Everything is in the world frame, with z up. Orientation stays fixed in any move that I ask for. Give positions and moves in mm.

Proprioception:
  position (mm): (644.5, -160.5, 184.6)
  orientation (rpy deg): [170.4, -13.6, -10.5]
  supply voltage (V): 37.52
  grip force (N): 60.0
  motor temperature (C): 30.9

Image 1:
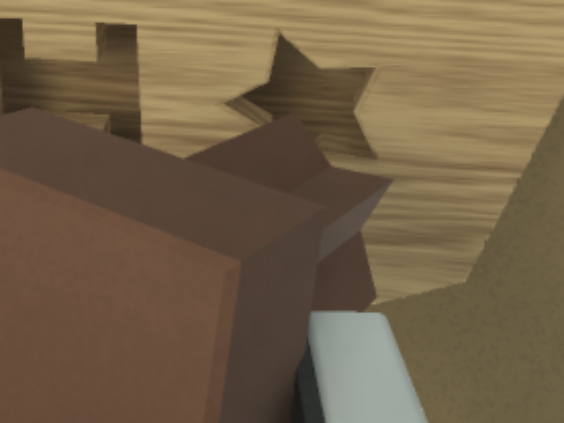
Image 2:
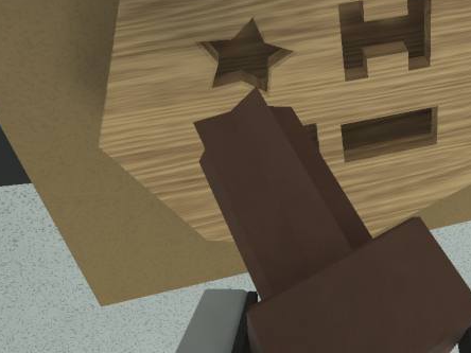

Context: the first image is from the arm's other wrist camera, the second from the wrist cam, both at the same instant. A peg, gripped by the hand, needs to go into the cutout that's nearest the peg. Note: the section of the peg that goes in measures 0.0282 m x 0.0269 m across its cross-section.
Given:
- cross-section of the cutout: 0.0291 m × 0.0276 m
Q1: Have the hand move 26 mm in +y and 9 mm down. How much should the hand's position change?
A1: (0.0, 26.0, -9.0)
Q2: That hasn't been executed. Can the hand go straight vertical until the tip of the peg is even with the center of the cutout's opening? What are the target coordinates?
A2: (644.5, -160.5, 153.1)
